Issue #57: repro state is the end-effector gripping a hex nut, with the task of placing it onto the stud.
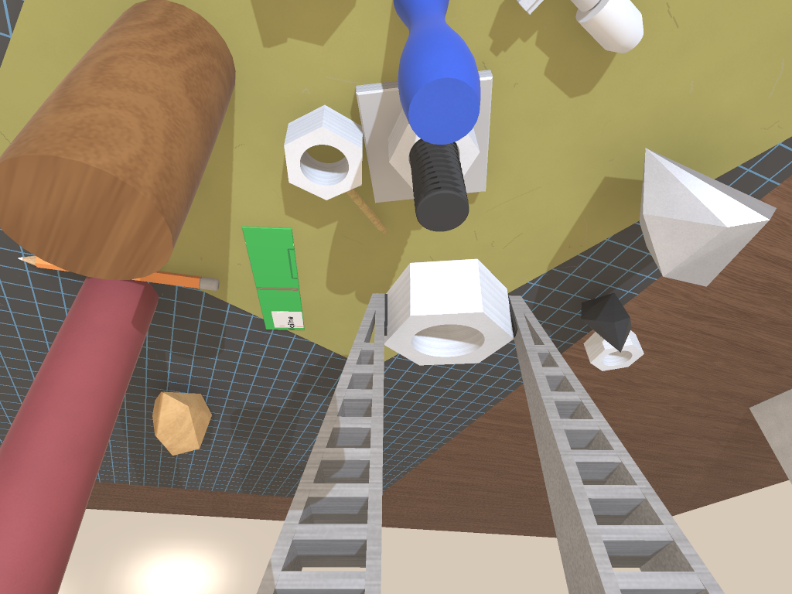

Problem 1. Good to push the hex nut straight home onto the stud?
No. Swing the hex nut's rear end 4° right and 7° to the near side, pivoting on its leading end. Shift the hex nut 3.5 mm right and 3.2 mm to the far side. Then guide it straight on.
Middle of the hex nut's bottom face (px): [445, 291]
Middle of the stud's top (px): [442, 213]
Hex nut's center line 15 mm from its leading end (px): [447, 327]
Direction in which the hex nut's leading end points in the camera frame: [0.01, -0.85, 0.53]
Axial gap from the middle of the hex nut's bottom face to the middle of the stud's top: 45.9 mm
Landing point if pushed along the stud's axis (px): [433, 208]
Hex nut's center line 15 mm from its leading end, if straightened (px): [449, 324]
